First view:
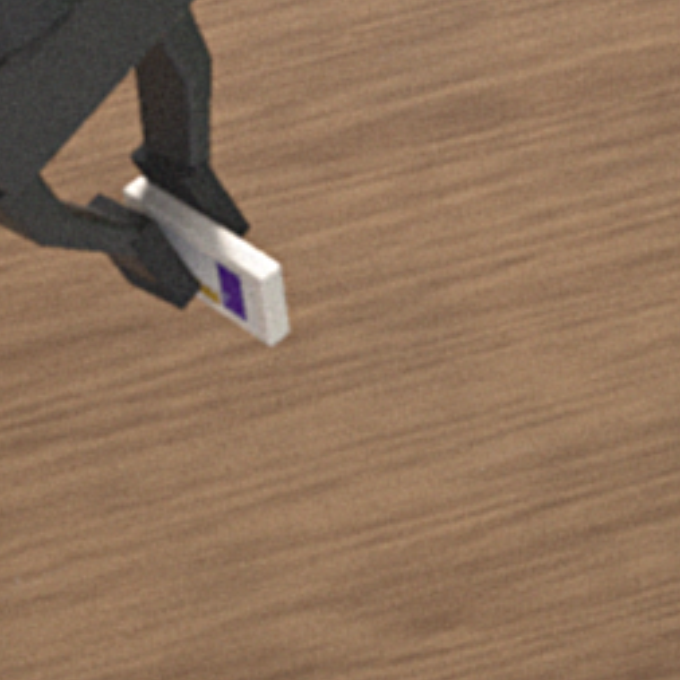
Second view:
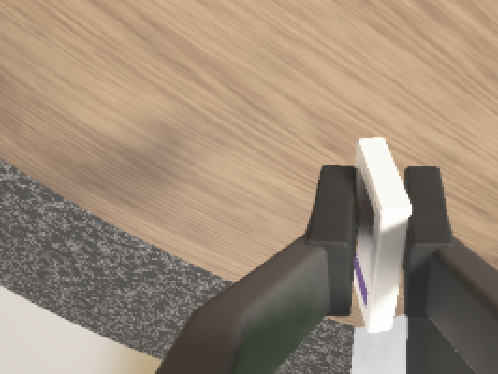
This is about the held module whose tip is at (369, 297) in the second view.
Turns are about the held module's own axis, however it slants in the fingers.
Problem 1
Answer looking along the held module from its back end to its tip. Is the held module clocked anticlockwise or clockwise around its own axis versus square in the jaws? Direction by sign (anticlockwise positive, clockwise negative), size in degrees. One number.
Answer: 14.8
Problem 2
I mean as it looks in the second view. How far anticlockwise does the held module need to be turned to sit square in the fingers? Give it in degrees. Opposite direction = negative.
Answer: -14.8
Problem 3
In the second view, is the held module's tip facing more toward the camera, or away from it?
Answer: Away
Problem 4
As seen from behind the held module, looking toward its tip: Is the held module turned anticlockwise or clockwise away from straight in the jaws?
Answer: Anticlockwise
